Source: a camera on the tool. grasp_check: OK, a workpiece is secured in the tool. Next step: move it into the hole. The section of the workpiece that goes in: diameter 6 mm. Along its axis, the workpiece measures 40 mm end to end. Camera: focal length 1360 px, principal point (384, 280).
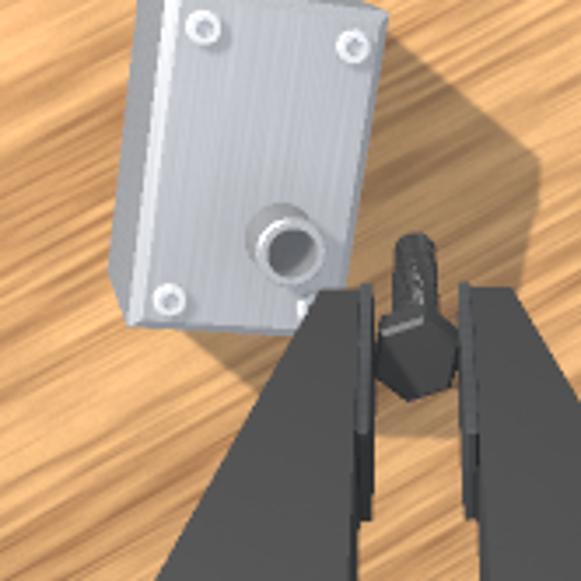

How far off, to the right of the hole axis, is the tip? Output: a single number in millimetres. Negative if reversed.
15
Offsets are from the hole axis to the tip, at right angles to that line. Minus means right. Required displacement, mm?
15 mm
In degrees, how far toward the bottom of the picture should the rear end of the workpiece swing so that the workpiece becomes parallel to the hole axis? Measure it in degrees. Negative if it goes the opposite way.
-1.2
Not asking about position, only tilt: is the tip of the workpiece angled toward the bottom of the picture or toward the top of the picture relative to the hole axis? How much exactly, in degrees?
Up, 1.2°
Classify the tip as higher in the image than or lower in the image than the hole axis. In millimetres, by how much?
Higher, 2 mm
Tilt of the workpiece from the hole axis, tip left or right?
Right
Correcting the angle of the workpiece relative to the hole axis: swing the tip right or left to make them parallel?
Left
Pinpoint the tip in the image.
(414, 251)
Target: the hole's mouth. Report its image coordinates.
(292, 253)
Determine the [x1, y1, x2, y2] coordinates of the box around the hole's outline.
[267, 228, 317, 277]
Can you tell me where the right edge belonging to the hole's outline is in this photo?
(317, 251)
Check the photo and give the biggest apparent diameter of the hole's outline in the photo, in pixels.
51 px
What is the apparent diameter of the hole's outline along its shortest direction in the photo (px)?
47 px
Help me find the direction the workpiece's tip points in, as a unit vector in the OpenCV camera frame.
[0.02, -0.33, 0.94]
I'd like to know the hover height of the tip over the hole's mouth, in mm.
11 mm
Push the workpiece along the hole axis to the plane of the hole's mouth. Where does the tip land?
(391, 230)
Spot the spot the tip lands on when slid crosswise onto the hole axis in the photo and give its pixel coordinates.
(310, 276)
